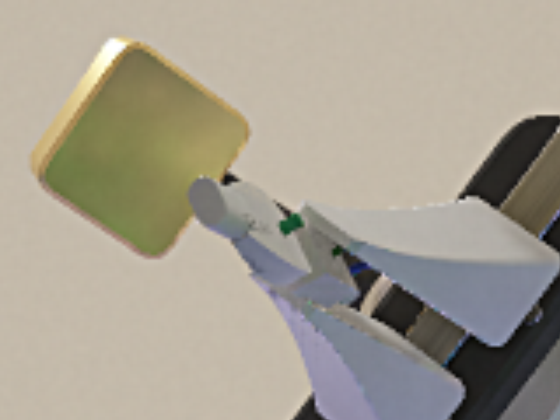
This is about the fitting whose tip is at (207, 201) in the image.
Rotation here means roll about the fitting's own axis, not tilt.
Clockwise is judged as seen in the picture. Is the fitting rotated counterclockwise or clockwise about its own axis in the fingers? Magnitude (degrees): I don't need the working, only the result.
26° clockwise

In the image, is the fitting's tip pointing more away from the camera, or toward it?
Toward

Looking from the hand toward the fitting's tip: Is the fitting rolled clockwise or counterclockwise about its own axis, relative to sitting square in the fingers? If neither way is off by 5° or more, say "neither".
Counterclockwise
